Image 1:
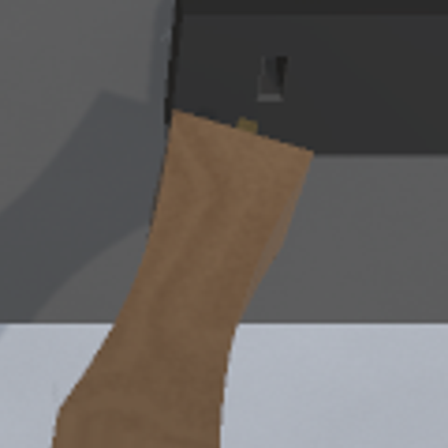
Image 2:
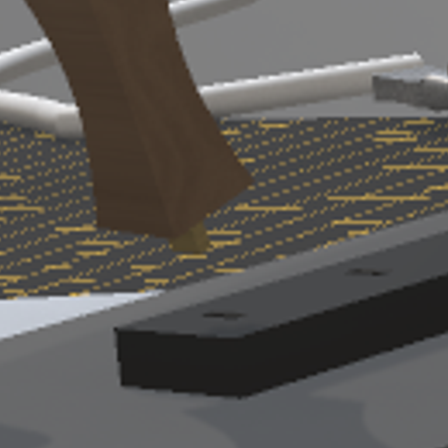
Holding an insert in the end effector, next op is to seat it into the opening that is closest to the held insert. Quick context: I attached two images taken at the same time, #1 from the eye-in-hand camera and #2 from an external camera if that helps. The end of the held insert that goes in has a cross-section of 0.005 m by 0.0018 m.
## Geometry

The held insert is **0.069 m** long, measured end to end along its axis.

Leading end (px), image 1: (244, 137)
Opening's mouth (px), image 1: (273, 78)
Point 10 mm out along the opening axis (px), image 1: (283, 155)
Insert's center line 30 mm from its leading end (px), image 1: (156, 392)
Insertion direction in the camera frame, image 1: [0.00, -0.80, 0.60]
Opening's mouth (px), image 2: (224, 314)
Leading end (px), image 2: (192, 249)
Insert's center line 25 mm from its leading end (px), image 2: (118, 48)
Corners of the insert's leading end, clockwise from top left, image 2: (171, 251), (182, 242), (212, 247), (201, 255)
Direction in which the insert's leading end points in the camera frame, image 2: [0.34, 0.92, 0.21]
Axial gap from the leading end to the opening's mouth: 8.0 mm
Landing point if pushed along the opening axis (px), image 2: (200, 321)
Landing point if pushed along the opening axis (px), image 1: (237, 76)
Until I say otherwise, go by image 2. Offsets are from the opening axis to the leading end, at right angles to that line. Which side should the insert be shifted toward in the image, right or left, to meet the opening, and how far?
Right, 2.7 mm
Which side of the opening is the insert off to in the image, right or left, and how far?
Left, 2.7 mm
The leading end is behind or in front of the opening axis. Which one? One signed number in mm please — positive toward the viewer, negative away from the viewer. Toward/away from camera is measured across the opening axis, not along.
2.3
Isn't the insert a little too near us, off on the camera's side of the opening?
Yes
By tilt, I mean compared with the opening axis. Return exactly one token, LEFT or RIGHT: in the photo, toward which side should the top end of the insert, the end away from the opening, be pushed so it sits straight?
RIGHT
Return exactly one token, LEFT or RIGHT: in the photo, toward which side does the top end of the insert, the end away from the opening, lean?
LEFT
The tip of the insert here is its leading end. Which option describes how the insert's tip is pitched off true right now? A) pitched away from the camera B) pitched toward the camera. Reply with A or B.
A
